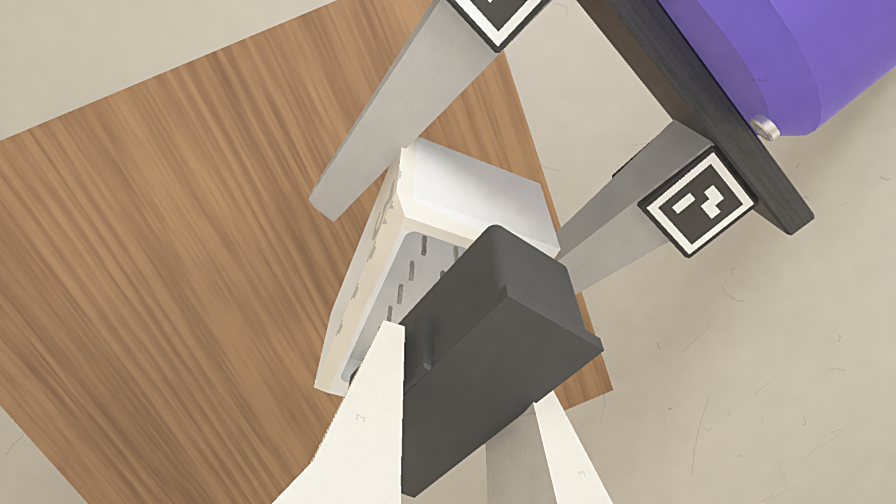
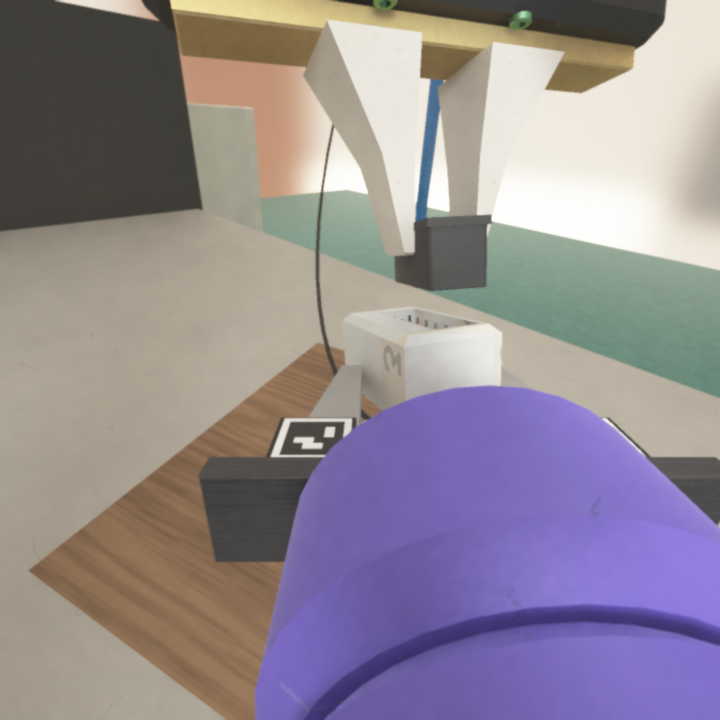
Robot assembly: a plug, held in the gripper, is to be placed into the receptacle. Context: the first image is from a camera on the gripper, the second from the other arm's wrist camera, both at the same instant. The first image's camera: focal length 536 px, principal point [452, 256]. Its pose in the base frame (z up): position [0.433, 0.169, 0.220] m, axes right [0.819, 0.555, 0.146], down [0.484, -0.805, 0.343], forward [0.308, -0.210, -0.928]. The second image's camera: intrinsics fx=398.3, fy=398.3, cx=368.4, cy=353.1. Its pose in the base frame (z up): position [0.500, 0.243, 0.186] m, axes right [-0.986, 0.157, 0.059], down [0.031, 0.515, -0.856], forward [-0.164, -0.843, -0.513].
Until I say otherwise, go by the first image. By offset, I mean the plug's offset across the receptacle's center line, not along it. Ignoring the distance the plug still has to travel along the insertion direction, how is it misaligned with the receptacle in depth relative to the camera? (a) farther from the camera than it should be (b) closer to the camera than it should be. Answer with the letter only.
b
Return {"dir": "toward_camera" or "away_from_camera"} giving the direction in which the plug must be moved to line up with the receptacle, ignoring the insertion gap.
{"dir": "away_from_camera"}
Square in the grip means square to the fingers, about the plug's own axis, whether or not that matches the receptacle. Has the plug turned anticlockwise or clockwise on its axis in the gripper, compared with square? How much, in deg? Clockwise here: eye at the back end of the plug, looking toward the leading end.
12 deg clockwise
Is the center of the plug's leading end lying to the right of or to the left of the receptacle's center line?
Right
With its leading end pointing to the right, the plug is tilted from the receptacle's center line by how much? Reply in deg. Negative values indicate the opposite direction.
0
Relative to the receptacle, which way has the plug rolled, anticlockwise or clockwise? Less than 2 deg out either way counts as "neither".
Clockwise
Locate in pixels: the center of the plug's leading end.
[450, 327]
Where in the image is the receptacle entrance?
[408, 324]
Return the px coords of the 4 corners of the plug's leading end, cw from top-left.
[492, 219], [571, 268], [418, 408], [347, 377]
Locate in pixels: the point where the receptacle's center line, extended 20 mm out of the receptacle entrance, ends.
[403, 415]
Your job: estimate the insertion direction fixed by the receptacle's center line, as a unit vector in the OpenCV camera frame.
[-0.02, -0.60, 0.80]
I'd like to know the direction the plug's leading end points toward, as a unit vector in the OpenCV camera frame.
[-0.02, -0.61, 0.80]
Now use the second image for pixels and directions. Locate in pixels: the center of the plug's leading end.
[434, 284]
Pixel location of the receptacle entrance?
[422, 317]
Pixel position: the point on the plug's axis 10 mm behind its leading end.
[433, 247]
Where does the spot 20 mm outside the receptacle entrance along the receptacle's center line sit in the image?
[421, 252]
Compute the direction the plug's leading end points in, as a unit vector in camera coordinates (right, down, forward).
[0.06, 0.97, 0.24]
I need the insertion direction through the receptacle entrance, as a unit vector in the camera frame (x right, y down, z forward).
[0.05, 0.97, 0.24]
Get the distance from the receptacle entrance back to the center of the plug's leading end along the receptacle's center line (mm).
11.3
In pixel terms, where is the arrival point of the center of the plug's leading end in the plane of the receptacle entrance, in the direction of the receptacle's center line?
[434, 323]
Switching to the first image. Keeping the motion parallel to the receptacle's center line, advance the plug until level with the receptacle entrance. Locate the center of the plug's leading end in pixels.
[449, 281]
